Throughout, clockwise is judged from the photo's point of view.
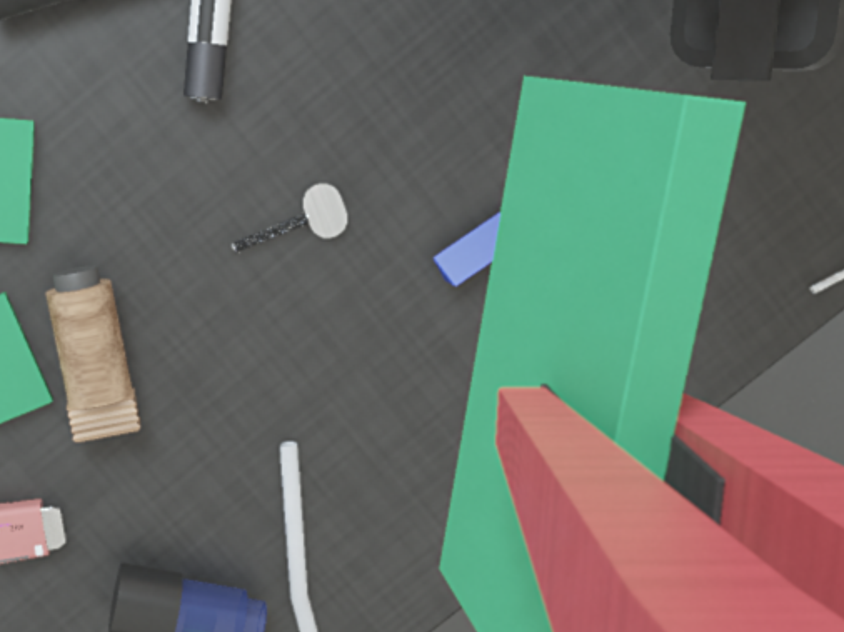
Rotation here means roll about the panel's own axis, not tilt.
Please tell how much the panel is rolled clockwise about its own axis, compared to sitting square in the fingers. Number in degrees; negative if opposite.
7
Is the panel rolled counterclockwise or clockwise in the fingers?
Clockwise
